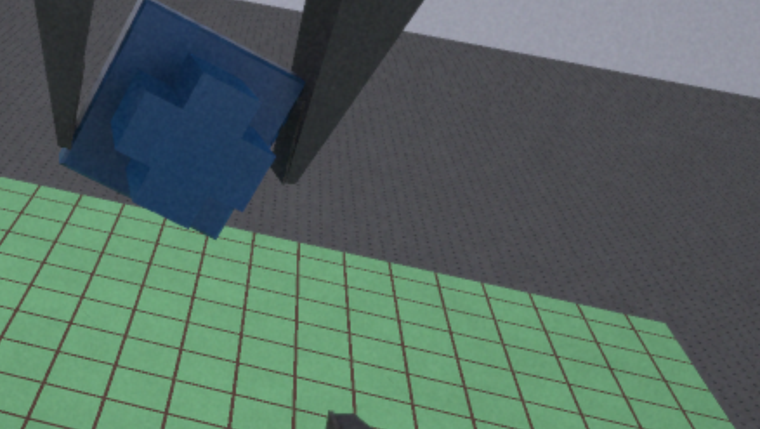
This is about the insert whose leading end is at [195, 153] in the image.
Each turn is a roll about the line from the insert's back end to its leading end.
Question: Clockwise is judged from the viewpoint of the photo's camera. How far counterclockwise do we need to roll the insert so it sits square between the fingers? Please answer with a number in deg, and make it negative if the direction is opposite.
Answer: +17.3
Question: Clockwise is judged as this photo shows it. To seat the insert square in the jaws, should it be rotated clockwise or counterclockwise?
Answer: Counterclockwise
